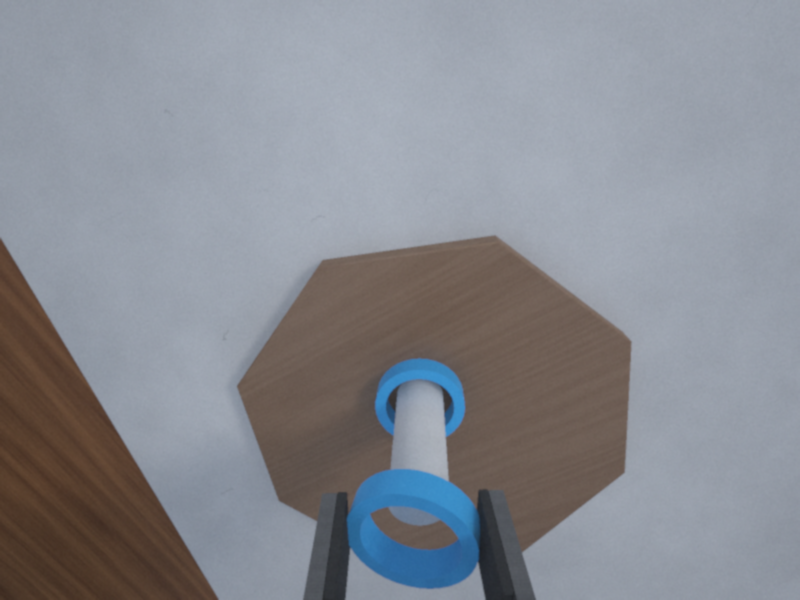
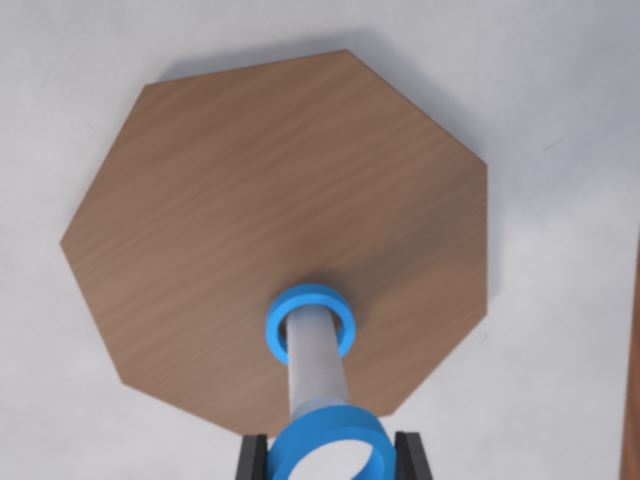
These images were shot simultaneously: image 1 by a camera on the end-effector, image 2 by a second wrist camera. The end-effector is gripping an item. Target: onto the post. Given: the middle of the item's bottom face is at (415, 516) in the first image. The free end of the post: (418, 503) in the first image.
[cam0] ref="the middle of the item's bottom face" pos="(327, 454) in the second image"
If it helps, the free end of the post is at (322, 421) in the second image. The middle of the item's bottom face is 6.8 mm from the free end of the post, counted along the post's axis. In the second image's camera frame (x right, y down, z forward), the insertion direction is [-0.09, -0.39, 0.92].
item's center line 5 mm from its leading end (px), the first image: (411, 535)
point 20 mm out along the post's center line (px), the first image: (417, 584)
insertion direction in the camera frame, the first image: [0.05, -0.40, 0.92]
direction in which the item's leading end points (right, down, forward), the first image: [0.21, -0.41, 0.89]
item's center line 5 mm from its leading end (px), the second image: (333, 472)
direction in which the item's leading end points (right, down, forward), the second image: [-0.25, -0.35, 0.90]
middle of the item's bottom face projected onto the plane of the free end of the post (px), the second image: (324, 431)
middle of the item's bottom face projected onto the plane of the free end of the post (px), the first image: (416, 492)

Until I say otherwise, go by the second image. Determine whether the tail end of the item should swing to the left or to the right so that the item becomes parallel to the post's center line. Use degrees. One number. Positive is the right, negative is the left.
-9

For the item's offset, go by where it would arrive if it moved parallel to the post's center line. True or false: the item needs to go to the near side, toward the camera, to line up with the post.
True

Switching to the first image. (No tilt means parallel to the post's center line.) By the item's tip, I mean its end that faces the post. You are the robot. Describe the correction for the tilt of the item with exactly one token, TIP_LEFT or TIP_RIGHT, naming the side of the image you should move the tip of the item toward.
TIP_LEFT

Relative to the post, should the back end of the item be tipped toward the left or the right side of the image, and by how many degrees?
Toward the right side, 9 degrees
